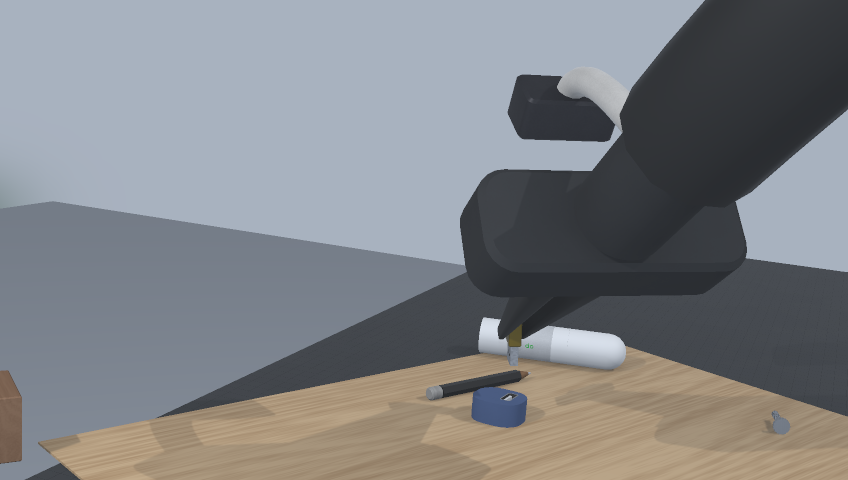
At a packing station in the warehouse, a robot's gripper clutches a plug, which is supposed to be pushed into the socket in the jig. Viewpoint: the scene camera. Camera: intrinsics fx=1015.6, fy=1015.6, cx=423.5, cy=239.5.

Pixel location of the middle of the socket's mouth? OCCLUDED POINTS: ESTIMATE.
[509, 397]
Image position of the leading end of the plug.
[512, 362]
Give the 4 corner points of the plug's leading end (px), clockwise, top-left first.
[506, 358], [514, 358], [517, 366], [510, 366]
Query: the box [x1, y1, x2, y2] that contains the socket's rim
[500, 393, 517, 400]
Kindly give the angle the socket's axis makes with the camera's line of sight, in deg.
71°
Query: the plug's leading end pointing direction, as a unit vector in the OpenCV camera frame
[-0.02, 0.96, 0.27]
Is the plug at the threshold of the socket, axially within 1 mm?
no
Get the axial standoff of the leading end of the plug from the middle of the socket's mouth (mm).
21 mm
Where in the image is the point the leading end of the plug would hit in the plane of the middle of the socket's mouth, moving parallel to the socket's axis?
[509, 397]
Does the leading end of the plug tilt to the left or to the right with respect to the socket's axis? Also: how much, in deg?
right, 3°
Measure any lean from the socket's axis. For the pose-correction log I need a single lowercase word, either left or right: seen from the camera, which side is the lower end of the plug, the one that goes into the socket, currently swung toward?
right
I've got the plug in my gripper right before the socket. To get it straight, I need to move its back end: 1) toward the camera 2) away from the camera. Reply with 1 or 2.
2
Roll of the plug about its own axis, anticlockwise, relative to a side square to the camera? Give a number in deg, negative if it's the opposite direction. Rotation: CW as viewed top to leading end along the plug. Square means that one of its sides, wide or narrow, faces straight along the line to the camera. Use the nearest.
10
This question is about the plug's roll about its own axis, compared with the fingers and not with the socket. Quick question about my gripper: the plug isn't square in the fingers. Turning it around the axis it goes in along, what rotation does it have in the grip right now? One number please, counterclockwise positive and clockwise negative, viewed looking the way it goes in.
-11°
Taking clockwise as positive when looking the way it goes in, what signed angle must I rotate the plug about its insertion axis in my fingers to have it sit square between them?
-11°
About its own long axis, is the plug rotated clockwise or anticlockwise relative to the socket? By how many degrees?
anticlockwise, 32°
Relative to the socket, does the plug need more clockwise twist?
Yes.
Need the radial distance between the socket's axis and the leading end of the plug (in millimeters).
0 mm
